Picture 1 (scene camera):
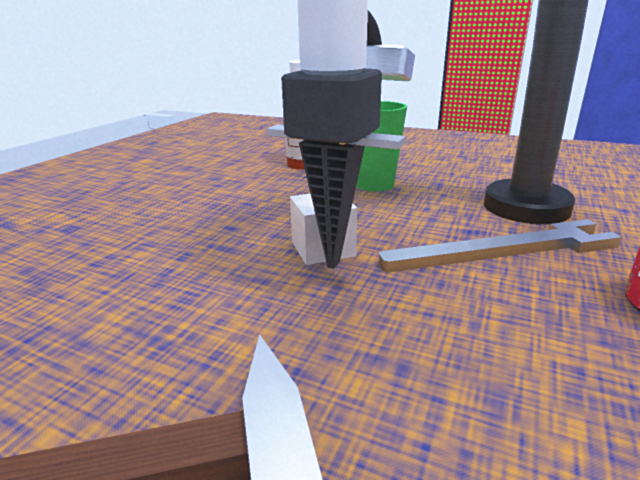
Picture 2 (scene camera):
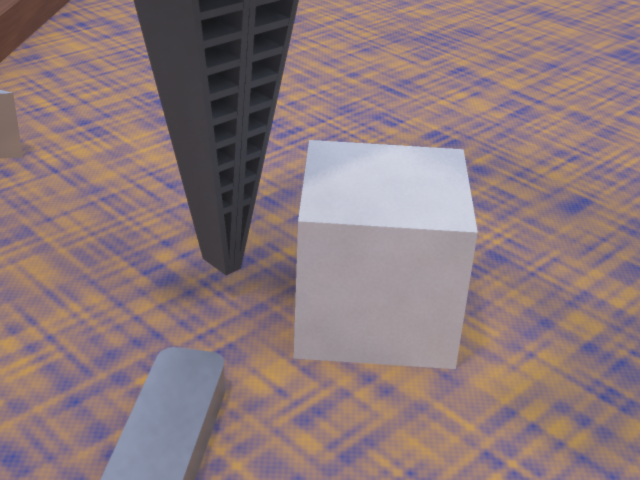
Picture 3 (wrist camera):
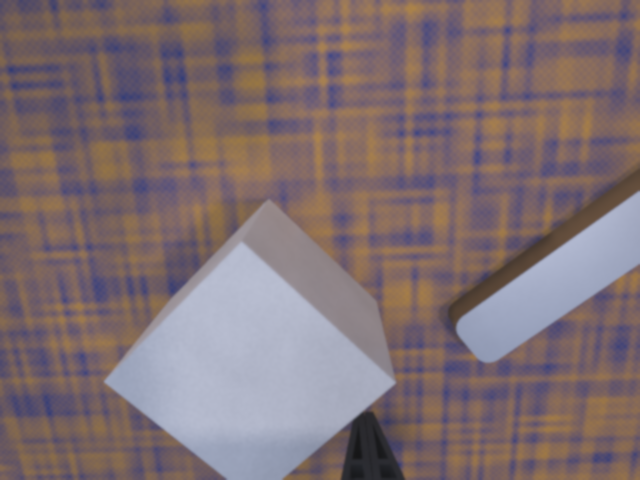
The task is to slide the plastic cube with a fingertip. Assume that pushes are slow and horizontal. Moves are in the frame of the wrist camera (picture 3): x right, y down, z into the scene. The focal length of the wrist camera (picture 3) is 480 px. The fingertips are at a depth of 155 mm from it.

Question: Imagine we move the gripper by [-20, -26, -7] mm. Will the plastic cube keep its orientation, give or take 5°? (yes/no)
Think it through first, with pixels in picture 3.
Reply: The push goes from [363, 427] to [301, 352].
In picture 3, it goes mostly up.
The center of mass is at [262, 334]. Projected to the push's height, it's at [268, 314].
The push's line passes through the center of mass.
Pushing up, through the center of mass, slides it with almost no turn.
Answer: yes
